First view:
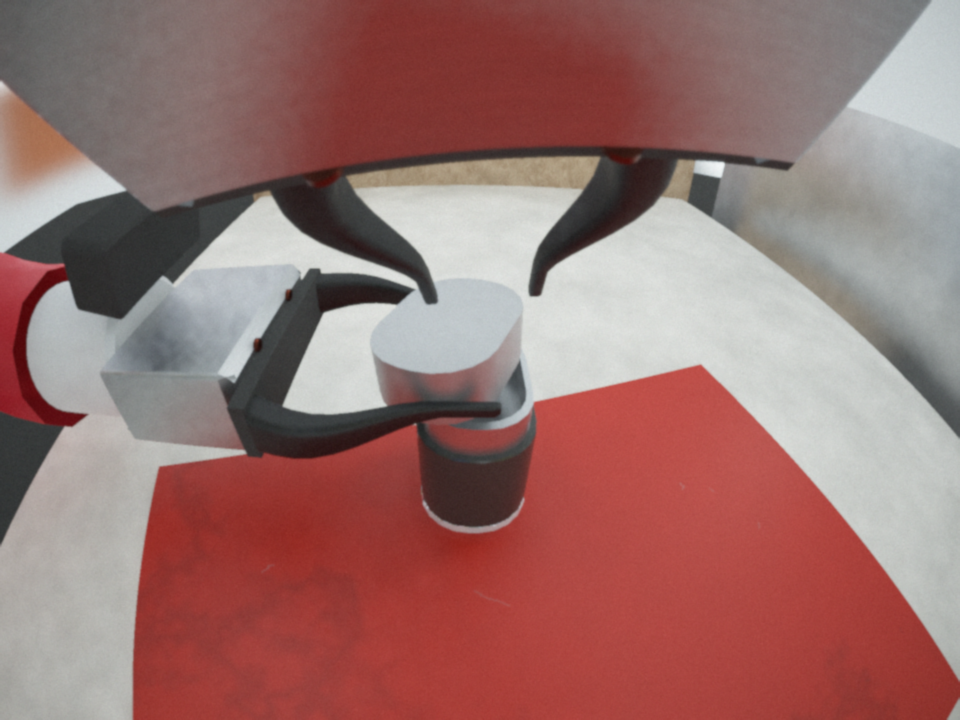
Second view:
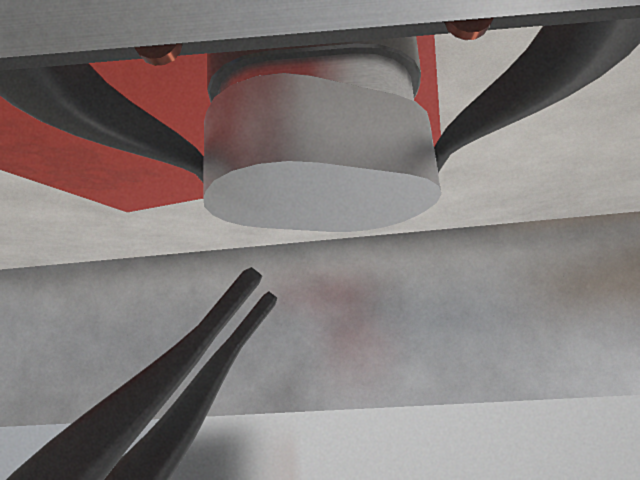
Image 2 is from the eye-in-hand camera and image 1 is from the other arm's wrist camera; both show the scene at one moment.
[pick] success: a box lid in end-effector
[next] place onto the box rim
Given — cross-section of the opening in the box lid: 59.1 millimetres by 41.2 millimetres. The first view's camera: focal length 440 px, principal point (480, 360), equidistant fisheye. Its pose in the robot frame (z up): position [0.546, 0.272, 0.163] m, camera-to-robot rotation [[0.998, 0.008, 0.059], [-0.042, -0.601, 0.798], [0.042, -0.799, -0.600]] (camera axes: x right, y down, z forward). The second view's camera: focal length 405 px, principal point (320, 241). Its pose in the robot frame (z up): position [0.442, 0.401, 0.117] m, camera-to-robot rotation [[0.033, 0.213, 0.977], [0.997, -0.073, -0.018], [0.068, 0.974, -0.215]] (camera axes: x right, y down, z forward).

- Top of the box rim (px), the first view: (476, 374)
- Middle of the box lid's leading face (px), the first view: (453, 366)
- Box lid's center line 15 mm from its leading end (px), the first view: (450, 332)
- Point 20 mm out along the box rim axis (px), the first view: (479, 329)
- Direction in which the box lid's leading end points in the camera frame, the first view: [0.02, 0.80, 0.60]
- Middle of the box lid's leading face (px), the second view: (319, 133)
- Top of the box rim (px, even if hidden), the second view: (317, 138)
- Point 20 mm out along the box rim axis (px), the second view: (322, 201)
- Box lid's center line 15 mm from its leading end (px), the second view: (323, 183)
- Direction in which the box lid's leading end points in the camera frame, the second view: [-0.07, -0.96, 0.27]
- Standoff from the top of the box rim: 3 mm
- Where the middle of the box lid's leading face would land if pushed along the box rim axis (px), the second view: (319, 123)
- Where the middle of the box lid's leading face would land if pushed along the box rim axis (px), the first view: (453, 372)
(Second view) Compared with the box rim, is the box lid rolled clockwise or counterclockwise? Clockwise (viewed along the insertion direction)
Clockwise
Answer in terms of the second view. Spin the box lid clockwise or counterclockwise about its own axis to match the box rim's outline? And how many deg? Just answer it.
25° counterclockwise
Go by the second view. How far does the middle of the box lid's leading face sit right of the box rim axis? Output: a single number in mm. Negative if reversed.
1
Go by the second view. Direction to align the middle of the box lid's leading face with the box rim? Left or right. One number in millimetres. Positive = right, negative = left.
-1
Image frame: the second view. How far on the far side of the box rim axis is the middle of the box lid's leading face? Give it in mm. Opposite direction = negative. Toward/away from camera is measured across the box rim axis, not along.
-9
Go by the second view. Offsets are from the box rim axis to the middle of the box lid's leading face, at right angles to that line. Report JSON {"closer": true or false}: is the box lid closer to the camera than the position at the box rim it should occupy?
{"closer": true}
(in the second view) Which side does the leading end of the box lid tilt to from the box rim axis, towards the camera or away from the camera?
Away
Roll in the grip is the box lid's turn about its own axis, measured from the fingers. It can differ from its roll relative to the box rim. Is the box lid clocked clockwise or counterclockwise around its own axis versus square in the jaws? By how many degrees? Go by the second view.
25° clockwise
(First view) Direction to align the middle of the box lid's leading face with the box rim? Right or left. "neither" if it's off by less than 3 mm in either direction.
Right
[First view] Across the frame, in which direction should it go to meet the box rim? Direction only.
right
